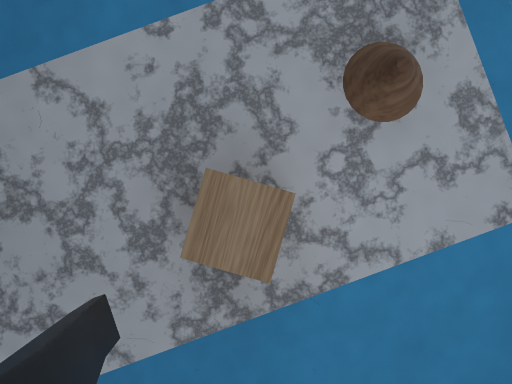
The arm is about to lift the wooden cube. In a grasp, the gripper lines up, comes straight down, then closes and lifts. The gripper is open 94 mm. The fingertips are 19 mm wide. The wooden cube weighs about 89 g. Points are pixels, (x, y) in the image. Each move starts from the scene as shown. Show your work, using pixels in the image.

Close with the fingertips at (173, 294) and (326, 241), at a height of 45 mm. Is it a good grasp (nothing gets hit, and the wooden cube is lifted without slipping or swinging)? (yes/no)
Way in: clear.
The fingers overlap it by 7 mm from their tips.
They meet a corner or a slope.
That's too steep for friction to hold.
Answer: no

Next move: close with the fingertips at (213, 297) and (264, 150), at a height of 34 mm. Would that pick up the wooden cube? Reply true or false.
Way in: clear.
The fingers overlap it by 19 mm from their tips.
Width at the pads: 53 mm
Once gripped, the pads press on it head-on.
Weight: about 89 g
Center of mass: (239, 222), 0 mm horizontally from the middle of where it's gripped
The pads can hold that.
Answer: true

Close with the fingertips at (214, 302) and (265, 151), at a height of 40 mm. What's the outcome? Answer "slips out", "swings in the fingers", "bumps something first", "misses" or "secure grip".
Way in: clear.
The fingers overlap it by 12 mm from their tips.
Width at the pads: 52 mm
Once gripped, the pads press on it head-on.
Weight: about 89 g
Center of mass: (239, 222), 1 mm horizontally from the middle of where it's gripped
The pads can hold that.
Answer: secure grip

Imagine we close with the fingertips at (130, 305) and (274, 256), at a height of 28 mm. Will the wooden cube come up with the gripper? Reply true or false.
Way in: a finger hits the wooden cube at (272, 245).
Answer: false

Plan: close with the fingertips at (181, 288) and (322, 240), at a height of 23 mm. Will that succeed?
Way in: clear.
The fingers overlap it by 30 mm from their tips.
They meet a corner or a slope.
That's too steep for friction to hold.
Answer: No
